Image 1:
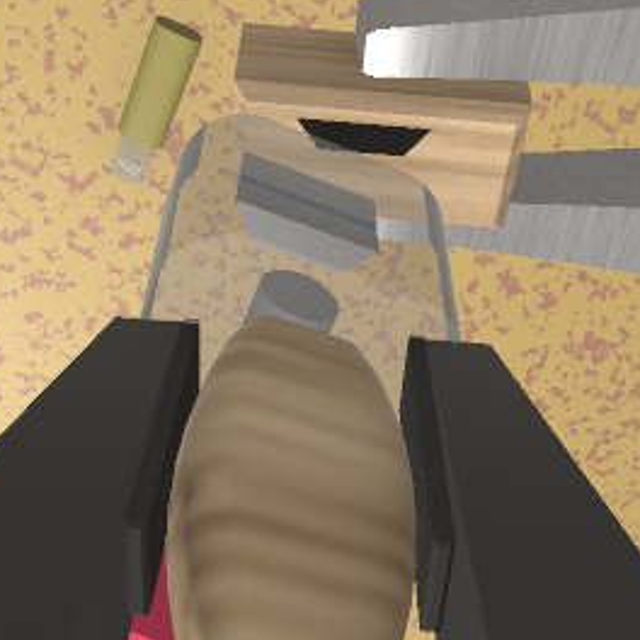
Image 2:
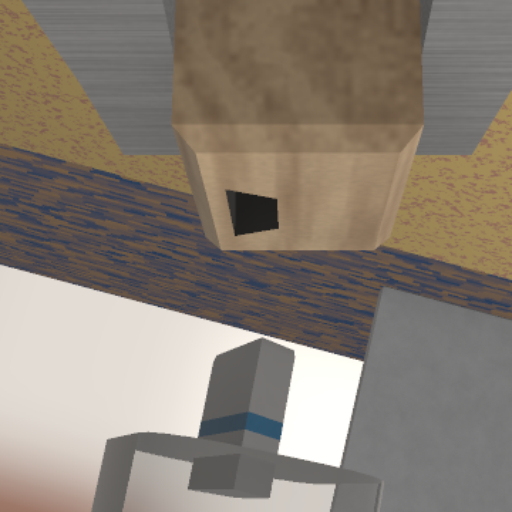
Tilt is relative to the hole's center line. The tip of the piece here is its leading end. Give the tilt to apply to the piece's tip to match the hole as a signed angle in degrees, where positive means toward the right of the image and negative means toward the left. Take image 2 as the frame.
-10°
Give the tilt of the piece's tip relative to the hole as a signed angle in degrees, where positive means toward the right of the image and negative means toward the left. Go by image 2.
+10°
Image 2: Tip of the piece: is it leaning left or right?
Right.
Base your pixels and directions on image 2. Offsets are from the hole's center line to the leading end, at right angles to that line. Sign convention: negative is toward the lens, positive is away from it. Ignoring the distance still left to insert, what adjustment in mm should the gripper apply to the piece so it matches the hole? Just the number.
-7
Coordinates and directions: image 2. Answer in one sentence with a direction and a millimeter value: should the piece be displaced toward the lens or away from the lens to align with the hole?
It should be displaced 7 mm toward the lens.
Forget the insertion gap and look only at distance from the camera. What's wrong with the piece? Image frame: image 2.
Too far from the camera.
